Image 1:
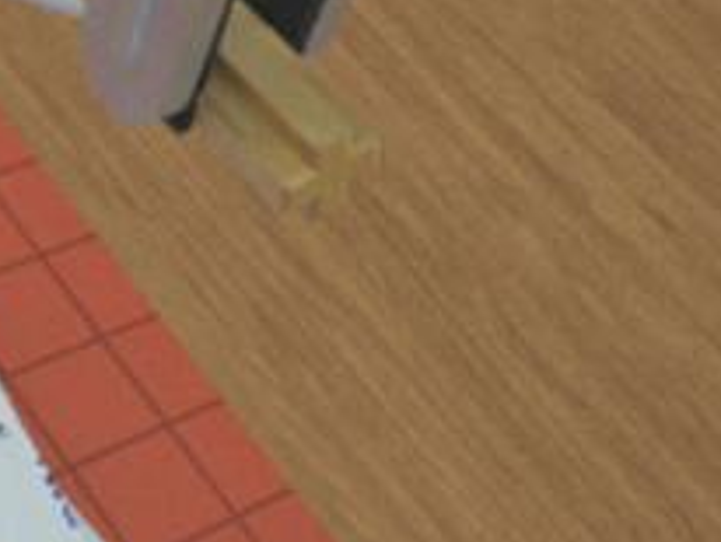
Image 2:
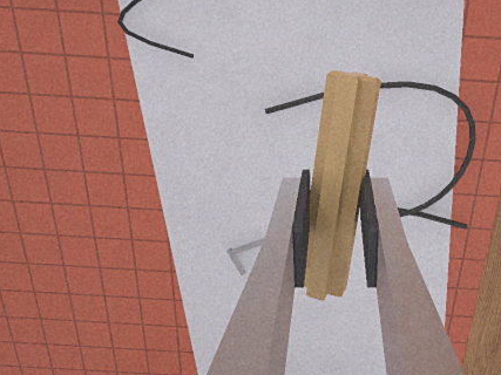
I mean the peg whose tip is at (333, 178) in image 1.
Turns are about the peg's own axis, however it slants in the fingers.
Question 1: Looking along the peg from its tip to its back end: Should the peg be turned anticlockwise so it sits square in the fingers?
no
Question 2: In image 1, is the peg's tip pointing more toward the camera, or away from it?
toward
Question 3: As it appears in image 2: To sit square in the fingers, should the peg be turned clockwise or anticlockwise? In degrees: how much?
anticlockwise, 16 degrees
